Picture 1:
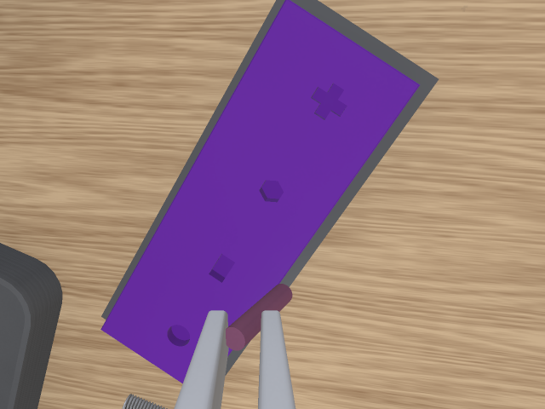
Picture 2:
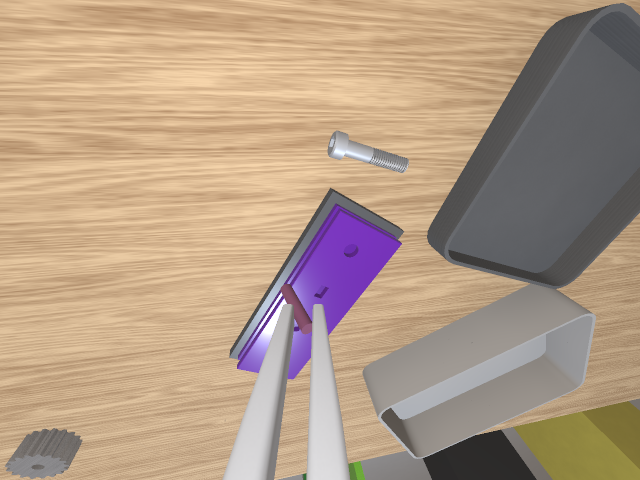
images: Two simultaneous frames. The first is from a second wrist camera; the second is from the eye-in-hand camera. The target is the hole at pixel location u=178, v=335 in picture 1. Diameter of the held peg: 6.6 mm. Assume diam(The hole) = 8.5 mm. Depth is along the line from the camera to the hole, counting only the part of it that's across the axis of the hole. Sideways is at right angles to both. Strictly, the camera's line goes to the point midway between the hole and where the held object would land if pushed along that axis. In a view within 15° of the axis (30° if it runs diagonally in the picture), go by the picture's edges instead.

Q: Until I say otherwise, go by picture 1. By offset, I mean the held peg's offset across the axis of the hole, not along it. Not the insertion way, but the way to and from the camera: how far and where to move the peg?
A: 34.9 mm farther from the camera

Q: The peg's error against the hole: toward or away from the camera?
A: Toward

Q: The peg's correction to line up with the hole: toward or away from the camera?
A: Away

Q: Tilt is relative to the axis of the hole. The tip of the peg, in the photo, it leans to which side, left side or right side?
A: right

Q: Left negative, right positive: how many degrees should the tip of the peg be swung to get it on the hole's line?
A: -14°

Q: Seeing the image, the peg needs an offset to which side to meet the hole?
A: The left
